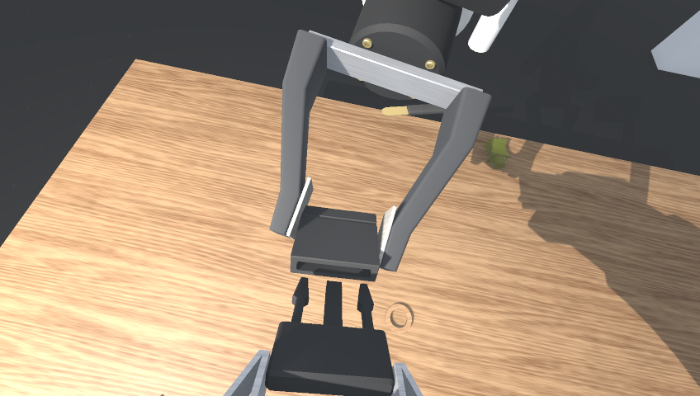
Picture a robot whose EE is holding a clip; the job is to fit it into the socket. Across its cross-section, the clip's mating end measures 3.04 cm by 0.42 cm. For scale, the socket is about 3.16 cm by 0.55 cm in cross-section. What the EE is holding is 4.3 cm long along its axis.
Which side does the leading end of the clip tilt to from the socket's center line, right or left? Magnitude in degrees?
2 degrees left

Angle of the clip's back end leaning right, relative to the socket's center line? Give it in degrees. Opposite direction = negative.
+2

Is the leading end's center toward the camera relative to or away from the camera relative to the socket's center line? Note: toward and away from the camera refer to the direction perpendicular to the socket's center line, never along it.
away

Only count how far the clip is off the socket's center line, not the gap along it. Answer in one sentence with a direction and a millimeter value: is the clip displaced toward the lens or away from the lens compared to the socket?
It is displaced 2.7 mm away from the lens.

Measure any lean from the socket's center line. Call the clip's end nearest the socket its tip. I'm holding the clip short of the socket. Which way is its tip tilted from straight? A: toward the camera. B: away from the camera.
B

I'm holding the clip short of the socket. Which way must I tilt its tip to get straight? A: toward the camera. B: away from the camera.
A

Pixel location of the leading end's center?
(333, 284)

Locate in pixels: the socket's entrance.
(334, 269)

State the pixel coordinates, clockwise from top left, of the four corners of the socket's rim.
(296, 261), (372, 269), (370, 278), (296, 269)

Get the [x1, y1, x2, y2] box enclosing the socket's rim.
[296, 261, 372, 278]

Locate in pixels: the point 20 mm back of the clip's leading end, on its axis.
(332, 321)

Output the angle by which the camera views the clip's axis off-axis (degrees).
37

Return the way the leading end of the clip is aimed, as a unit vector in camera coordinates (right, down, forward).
[-0.03, -0.33, 0.94]

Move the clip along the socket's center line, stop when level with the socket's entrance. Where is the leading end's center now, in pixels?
(334, 273)

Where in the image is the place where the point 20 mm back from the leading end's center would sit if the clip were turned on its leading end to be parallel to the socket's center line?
(329, 332)

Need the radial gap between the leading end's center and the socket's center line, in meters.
0.0027
